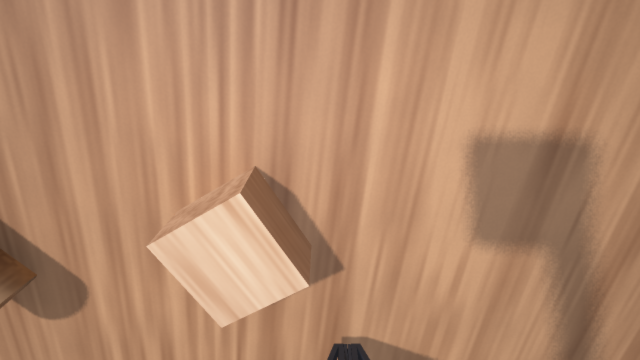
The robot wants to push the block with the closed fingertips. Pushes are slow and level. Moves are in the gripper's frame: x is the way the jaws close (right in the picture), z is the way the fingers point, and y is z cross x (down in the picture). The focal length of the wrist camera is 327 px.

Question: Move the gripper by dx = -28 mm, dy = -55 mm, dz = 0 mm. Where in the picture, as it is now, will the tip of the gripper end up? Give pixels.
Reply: (268, 227)

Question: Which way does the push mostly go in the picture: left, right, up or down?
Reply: up

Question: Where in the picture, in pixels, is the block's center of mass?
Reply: (238, 245)

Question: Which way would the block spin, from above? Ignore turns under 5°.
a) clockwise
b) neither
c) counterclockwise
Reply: c

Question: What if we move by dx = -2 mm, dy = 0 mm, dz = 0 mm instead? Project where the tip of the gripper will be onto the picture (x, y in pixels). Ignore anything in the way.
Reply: (340, 348)
